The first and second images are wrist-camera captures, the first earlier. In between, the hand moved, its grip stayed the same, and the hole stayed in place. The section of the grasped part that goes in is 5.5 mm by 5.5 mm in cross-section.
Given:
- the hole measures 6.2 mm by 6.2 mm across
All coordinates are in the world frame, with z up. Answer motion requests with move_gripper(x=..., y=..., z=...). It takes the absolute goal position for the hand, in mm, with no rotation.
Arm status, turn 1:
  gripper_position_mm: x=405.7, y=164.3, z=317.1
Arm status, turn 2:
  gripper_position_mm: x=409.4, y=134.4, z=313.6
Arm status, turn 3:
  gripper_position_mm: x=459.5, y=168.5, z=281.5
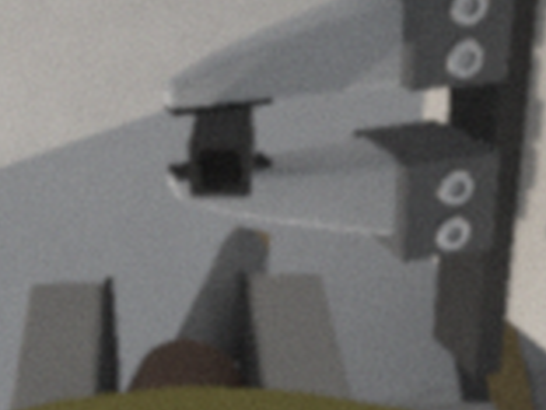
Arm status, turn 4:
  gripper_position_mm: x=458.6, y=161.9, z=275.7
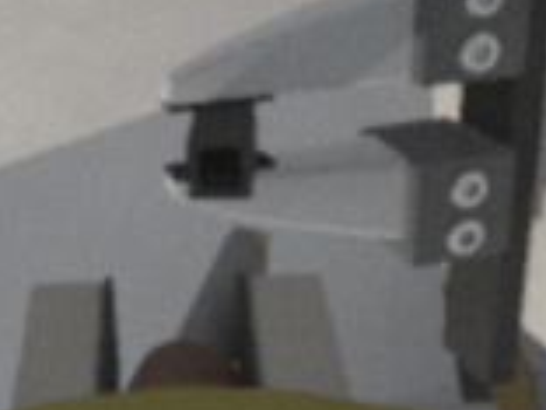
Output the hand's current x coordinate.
458.6 mm
